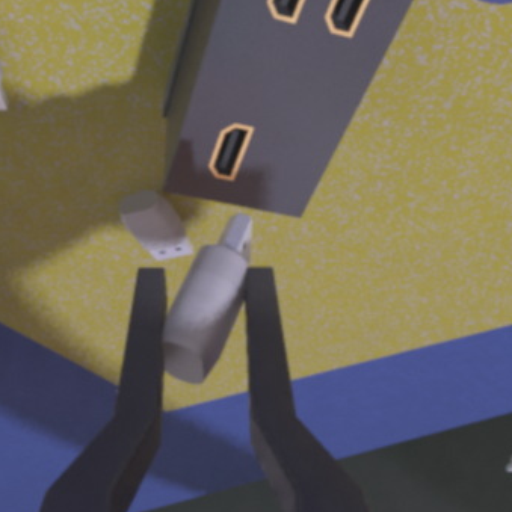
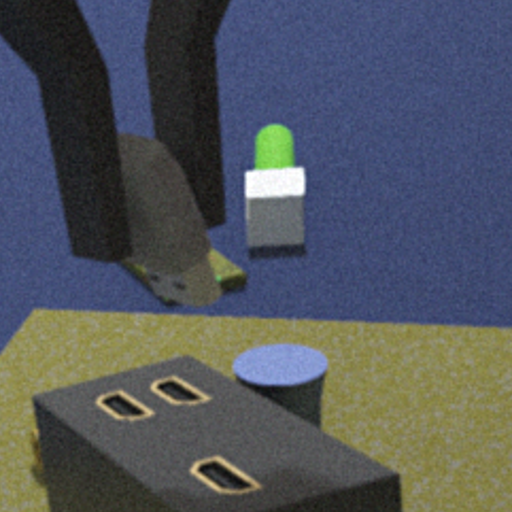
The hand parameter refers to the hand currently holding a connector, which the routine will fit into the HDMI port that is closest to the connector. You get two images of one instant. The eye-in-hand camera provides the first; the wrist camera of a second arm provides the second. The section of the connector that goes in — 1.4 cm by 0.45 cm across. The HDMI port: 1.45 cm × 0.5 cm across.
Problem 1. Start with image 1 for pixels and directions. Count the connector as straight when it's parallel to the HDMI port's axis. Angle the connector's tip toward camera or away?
away
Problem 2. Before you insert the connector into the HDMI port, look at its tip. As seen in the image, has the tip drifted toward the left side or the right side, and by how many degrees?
The right side, 22 degrees
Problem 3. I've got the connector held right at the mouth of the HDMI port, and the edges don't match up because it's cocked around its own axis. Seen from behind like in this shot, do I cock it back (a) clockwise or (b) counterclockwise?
a
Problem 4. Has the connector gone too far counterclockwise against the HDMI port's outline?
Yes
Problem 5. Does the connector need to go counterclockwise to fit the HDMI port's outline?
No
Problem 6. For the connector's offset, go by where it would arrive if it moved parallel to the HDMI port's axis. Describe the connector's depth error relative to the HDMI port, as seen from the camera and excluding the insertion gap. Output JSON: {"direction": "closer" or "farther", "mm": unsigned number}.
{"direction": "closer", "mm": 6.0}
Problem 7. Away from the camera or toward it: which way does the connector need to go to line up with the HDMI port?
away
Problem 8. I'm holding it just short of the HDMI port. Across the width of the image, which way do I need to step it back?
To the left.
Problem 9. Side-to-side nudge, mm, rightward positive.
-1.9 mm
